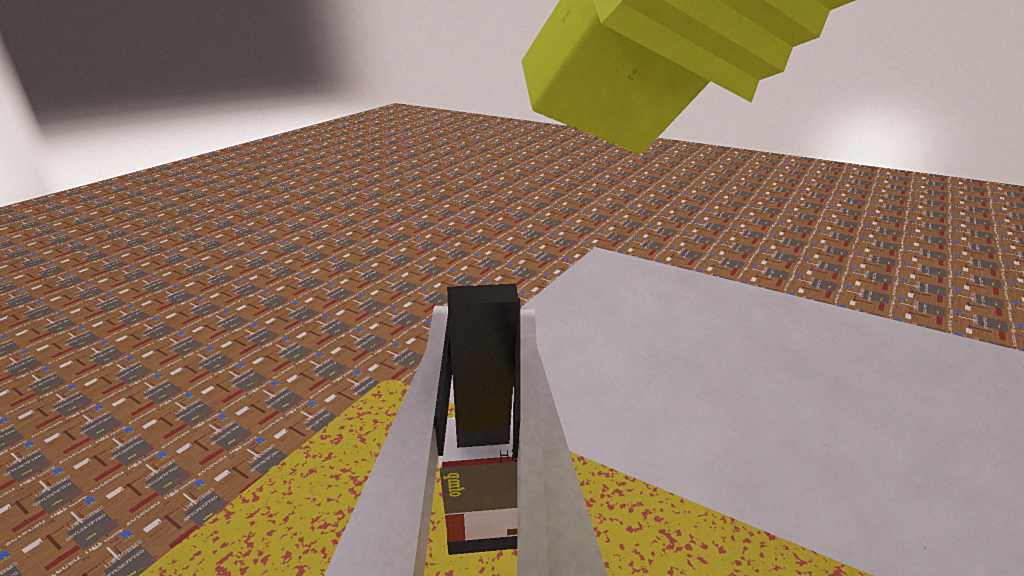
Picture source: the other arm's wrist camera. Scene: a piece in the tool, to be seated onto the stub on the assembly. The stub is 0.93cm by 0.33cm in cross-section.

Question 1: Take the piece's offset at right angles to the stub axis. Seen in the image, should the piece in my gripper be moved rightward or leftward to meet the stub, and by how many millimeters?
Leftward, 10.1 mm
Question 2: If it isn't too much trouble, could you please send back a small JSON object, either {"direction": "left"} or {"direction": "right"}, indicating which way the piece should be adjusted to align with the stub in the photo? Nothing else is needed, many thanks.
{"direction": "left"}
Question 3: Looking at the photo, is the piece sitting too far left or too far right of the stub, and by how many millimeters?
Too far right, 10.1 mm
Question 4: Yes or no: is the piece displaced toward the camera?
No
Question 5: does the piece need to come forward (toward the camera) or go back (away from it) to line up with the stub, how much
forward, 2.8 mm
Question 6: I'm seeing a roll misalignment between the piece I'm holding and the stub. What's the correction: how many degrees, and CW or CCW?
4.1° CW
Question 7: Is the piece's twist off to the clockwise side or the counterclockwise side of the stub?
counterclockwise
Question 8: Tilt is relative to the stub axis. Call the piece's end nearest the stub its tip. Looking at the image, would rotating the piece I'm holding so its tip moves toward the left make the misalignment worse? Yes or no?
Yes
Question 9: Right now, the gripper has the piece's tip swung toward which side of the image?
Left
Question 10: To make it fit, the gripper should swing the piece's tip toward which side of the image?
Right
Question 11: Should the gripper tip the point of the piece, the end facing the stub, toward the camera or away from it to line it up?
Toward the camera
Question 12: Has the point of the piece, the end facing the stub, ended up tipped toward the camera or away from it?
Away from it
